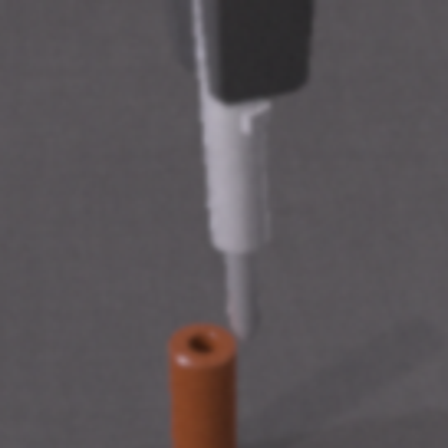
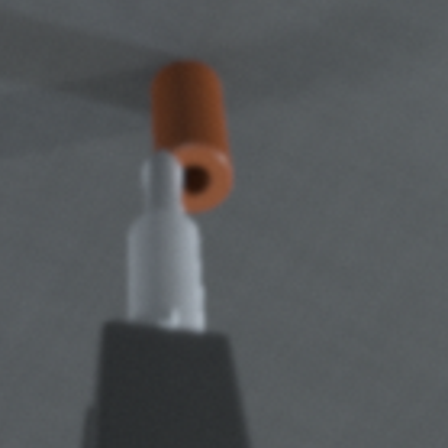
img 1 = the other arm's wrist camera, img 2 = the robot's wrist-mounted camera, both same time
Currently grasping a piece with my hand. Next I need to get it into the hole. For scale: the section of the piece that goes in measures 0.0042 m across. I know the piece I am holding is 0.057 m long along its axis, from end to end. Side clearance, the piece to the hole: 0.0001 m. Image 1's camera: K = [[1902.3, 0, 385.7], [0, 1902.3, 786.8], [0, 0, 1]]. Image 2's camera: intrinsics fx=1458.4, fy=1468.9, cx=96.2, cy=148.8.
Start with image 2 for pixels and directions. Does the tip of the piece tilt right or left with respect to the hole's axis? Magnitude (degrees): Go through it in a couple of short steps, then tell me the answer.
Tip at [161, 156]
20 mm back along its center line: [164, 264]
If it were straight, that would be at [166, 247]
The difference has a component of 3.1 px left
At about 9.21 px/mm, that's 3.1 / 9.21 = 0.3 mm
Its back end leans asin(0.3 / 20) = 1° that way, so its tip points right
So: 1° right
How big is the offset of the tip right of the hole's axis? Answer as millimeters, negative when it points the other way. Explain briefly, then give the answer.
Tip at [161, 156], hole at [193, 180]
Gap along the axis ≈ 2.9 mm
Pushed straight in, it lands at [161, 144]
Its miss has a component of 29.7 px left
Scale that way ≈ 8.15 px/mm
Offset = 29.7 / 8.15 = 3.6 mm
So: -3.6
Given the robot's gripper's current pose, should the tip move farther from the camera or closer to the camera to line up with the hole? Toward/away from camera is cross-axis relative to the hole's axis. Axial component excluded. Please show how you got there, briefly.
Image 2: tip at [161, 156], hole at [193, 180]
Image 1: tip at [246, 336], hole at [203, 343]
Let g be the gap along the axis, d the offset away from image 2's camera, and s the offset to the right in image 2
s ≈ -3.6 mm
In image 2 it looks -3.2 mm out along the axis: 0.51 g + 0.86 d + 0.02 s = -3.2
In image 1 it looks 0.9 mm out along the axis: 0.79 g + 0.5 d - 0.35 s = 0.9
Solving: g = 3.0 mm, d = -5.4 mm
So: farther
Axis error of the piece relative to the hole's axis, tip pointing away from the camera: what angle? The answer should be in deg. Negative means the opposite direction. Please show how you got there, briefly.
If it were straight, the piece would be seen about 29° from end-on
It's seen about 36° from end-on
Its back end leans 36 - 29 = 7° farther from the camera, so its tip points closer to the camera
So: -7
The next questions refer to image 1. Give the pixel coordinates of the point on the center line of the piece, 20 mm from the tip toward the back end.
[238, 205]
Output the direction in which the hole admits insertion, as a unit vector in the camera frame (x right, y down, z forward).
[-0.06, 0.63, 0.77]
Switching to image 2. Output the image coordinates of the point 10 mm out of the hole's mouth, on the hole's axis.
[196, 223]
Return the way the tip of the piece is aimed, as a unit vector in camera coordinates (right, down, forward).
[0.02, -0.58, 0.81]
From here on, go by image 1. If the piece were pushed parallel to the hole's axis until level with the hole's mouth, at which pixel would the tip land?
[246, 353]
